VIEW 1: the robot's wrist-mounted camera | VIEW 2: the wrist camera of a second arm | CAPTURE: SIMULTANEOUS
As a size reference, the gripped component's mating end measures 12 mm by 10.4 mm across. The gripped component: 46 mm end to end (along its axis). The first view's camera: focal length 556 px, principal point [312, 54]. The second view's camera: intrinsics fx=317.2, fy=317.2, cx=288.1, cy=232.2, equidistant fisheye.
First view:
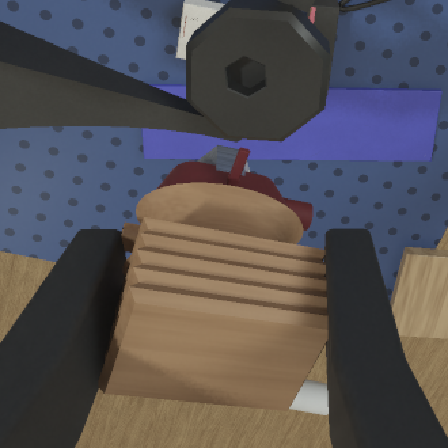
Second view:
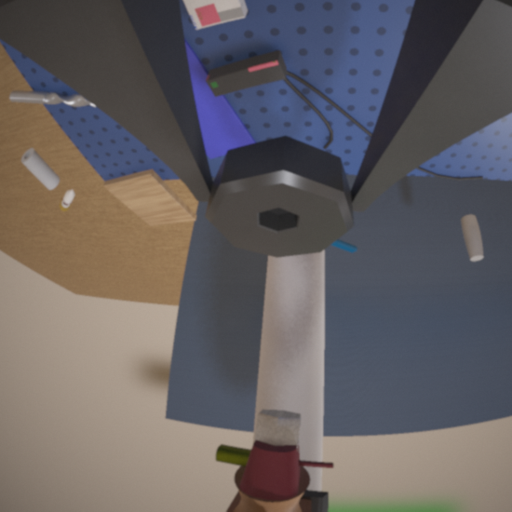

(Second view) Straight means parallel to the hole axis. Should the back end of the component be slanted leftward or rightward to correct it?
It should be slanted rightward.
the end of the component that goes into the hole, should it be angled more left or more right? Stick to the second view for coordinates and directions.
left
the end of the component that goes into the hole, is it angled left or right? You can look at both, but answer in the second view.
right
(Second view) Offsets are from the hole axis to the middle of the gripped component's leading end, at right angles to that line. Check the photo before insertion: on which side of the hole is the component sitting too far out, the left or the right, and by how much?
The right, 3.4 mm
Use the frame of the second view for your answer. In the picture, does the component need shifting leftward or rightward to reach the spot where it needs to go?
It needs shifting leftward.
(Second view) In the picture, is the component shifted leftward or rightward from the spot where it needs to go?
It's shifted rightward.
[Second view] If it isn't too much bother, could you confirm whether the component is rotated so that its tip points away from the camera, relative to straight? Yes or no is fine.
No
